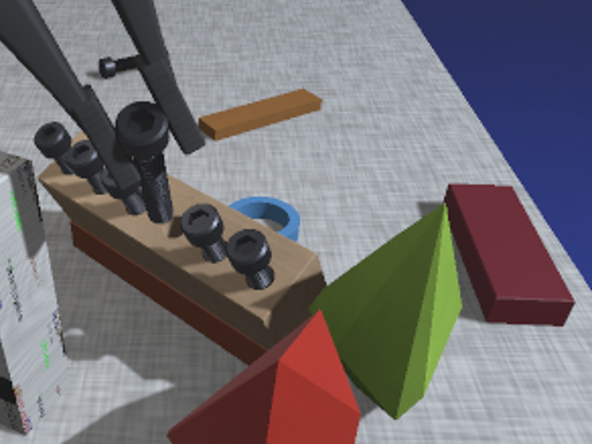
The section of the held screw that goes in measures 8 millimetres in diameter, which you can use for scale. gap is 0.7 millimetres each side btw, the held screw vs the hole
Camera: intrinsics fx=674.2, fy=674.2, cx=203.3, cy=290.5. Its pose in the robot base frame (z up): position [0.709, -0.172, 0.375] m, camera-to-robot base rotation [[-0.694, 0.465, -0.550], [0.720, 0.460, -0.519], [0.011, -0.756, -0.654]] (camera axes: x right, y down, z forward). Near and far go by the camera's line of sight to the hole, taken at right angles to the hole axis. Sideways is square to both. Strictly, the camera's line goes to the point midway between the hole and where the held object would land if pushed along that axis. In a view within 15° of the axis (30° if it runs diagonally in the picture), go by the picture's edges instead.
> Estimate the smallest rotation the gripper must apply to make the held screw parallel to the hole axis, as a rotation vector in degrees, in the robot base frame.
[15, 3, -8]
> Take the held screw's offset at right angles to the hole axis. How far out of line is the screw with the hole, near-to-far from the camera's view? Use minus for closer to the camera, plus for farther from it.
-13.7 mm
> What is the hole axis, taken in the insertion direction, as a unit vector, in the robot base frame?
[-0.44, 0.00, -0.90]
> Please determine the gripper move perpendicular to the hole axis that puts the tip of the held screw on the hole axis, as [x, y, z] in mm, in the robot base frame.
[-6.0, -12.0, 3.0]
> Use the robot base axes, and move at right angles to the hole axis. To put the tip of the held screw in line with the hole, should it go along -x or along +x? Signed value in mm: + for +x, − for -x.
-6.0
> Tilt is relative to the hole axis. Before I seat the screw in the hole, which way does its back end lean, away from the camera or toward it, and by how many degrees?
Toward the camera, by 14.8 degrees.
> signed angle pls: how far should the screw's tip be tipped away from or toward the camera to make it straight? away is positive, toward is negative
-14.8°
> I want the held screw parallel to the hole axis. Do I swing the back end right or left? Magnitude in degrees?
Left, 9.2°
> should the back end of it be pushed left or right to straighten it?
left
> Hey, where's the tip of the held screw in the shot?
(160, 213)
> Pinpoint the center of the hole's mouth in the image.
(175, 226)
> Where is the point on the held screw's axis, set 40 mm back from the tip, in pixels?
(144, 136)
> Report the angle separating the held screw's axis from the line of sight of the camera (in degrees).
27.9°
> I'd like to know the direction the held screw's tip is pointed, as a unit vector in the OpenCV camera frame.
[0.04, 0.35, 0.93]
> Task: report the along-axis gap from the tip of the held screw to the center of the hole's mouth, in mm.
25.3 mm
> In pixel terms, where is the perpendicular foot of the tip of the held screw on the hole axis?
(147, 181)
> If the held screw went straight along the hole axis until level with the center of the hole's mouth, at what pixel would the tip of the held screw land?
(187, 256)
